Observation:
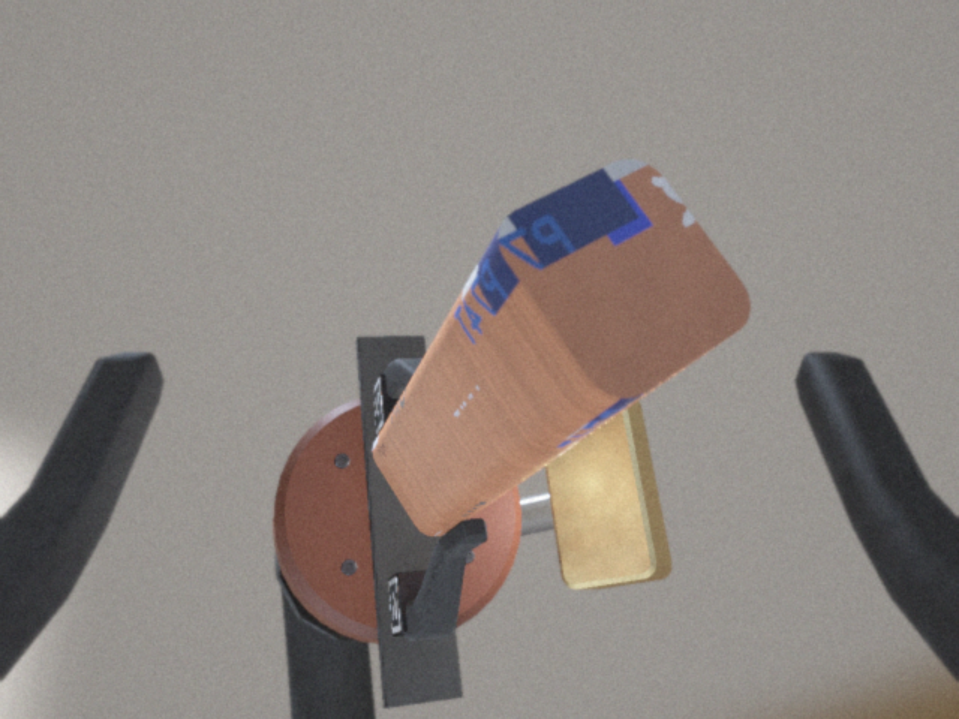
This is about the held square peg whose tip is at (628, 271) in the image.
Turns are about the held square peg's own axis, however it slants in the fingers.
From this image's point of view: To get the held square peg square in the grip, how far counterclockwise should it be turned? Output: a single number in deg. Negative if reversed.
-28

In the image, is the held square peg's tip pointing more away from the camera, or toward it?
toward

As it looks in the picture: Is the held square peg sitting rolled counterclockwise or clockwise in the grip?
counterclockwise

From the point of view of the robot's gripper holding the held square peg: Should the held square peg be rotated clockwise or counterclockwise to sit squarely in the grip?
counterclockwise
